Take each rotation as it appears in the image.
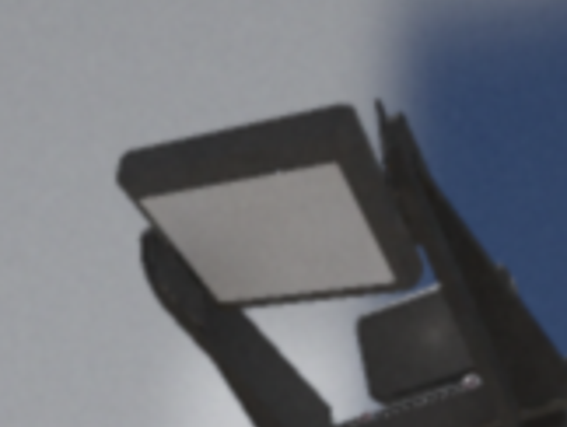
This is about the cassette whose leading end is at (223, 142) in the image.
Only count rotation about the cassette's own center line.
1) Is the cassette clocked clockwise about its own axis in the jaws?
Yes

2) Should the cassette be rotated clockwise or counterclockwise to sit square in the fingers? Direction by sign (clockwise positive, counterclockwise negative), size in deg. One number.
-16

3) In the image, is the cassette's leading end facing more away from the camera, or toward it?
Toward
